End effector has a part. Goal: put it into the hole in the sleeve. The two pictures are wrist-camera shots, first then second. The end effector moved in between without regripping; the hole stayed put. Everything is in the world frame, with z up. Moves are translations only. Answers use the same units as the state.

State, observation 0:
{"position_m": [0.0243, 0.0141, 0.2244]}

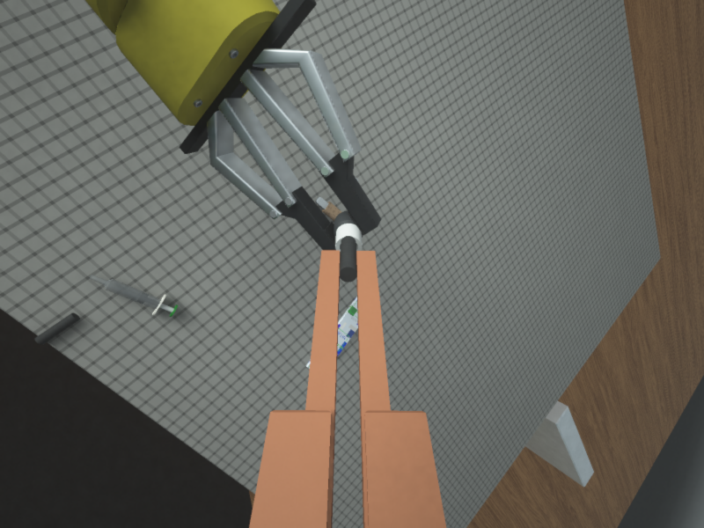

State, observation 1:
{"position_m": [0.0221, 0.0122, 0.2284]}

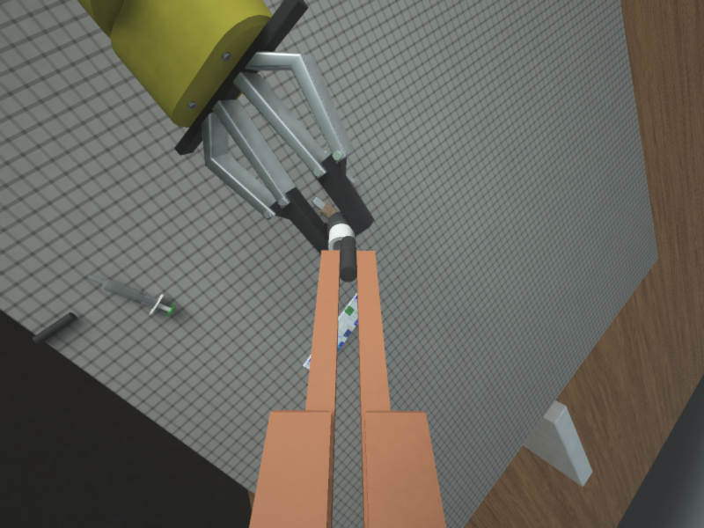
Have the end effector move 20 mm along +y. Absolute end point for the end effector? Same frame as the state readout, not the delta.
[0.0221, 0.0322, 0.2284]

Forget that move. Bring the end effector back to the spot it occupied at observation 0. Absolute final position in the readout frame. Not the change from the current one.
[0.0243, 0.0141, 0.2244]
